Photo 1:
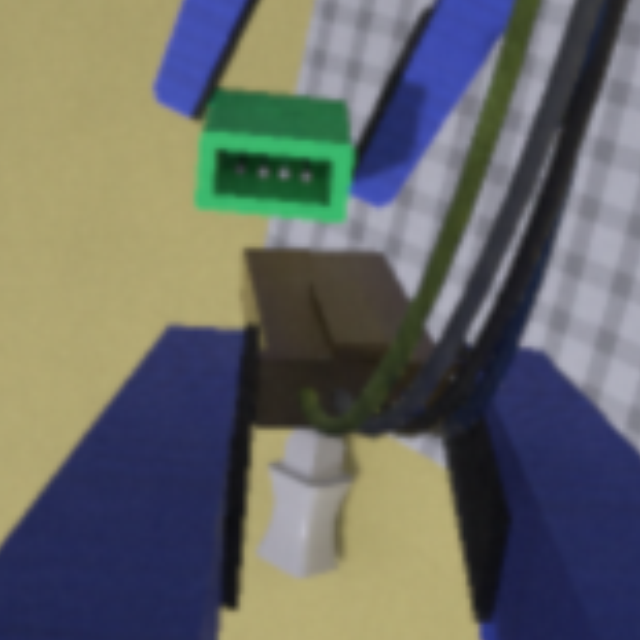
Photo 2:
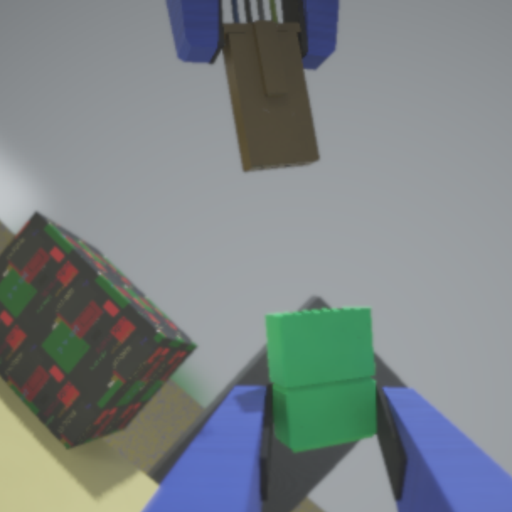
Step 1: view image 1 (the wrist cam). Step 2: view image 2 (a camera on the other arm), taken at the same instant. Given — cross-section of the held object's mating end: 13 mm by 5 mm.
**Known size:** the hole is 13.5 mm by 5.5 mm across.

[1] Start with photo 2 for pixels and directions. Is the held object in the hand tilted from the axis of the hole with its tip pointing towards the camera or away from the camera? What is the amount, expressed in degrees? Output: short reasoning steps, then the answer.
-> Tip at (281, 166)
20 mm back along its center line: (263, 65)
If it were straight, that would be at (273, 67)
The difference has a component of 3.9 px towards the camera
At about 2.2 px/mm, that's 3.9 / 2.2 = 1.8 mm
Its back end leans asin(1.8 / 20) = 5° that way, so its tip points away from the camera
Answer: 5° away

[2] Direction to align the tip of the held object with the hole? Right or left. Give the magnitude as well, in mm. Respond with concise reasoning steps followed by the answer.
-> Tip at (281, 166), hole at (317, 310)
Gap along the axis ≈ 26.6 mm
Pushed straight in, it lands at (293, 312)
Its miss has a component of 24.4 px left
Scale that way ≈ 5.63 px/mm
Offset = 24.4 / 5.63 = 4.3 mm
Answer: 4.3 mm right

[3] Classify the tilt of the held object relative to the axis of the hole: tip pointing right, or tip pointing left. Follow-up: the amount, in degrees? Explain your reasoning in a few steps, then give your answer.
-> Tip at (281, 166)
20 mm back along its center line: (263, 65)
If it were straight, that would be at (273, 67)
The difference has a component of 9.6 px left
At about 5.52 px/mm, that's 9.6 / 5.52 = 1.7 mm
Its back end leans asin(1.7 / 20) = 5° that way, so its tip points right
Answer: 5° right

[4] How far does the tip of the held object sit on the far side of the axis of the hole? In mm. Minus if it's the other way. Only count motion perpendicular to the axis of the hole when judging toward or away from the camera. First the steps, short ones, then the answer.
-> Photo 2: tip at (281, 166), hole at (317, 310)
Photo 1: tip at (311, 273), hole at (273, 177)
Let g be the gap along the axis, d the offset away from photo 2's camera, and s the offset to the right in photo 2
s ≈ -4.3 mm
In photo 2 it looks 26.6 mm out along the axis: 1.0 g + 0.04 d = 26.6
In photo 1 it looks 8.6 mm out along the axis: 0.28 g + 0.89 d - 0.35 s = 8.6
Solving: g = 26.6 mm, d = -0.4 mm
Answer: -0.4
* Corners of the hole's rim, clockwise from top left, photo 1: (215, 148), (335, 160), (330, 206), (211, 194)
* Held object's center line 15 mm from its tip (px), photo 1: (333, 331)
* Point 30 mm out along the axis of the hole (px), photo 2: (304, 147)
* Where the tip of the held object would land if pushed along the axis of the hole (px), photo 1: (310, 189)
